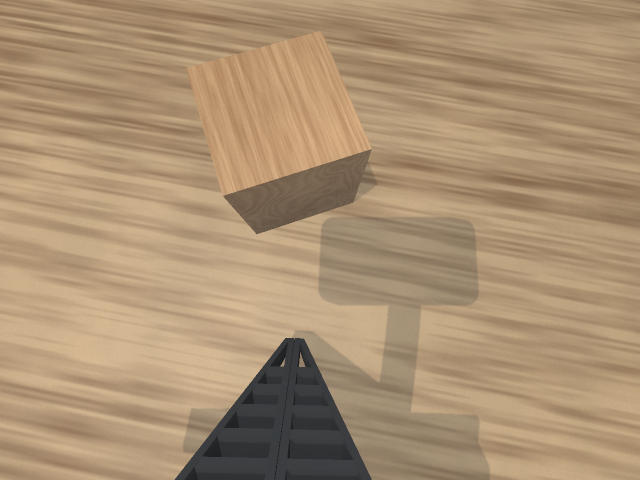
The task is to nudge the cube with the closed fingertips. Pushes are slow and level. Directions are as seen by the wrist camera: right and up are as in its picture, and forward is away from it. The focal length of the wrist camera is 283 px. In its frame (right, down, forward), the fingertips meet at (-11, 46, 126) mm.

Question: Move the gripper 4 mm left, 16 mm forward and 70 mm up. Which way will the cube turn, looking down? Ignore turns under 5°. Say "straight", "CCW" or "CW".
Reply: straight
